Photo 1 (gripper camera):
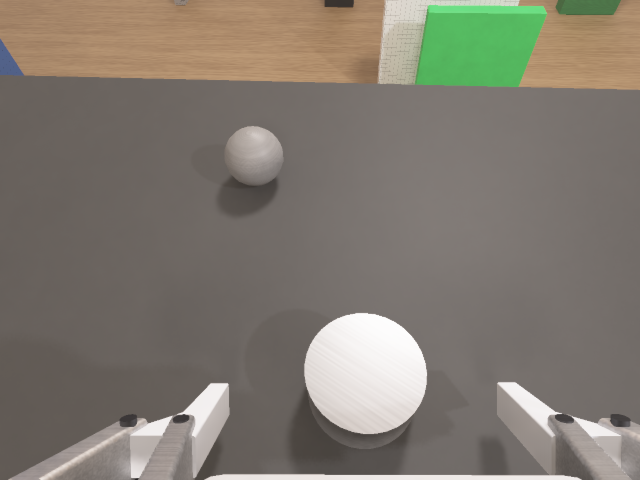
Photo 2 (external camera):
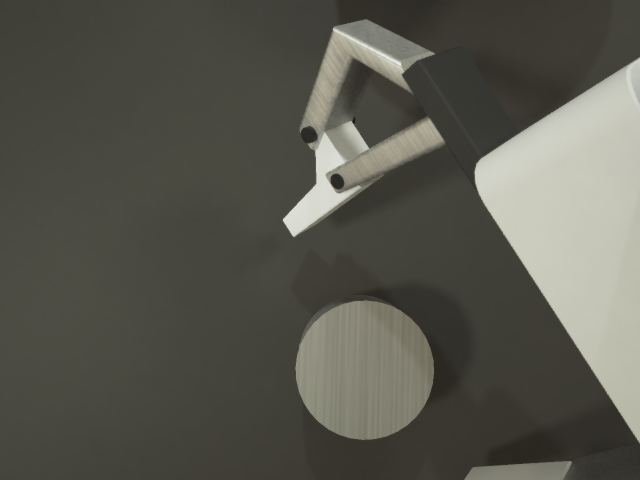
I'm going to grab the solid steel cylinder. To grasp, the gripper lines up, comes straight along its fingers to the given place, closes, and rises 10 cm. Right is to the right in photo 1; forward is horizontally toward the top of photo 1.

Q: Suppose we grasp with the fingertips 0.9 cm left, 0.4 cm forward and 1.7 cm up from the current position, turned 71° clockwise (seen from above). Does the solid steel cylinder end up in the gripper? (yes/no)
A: no
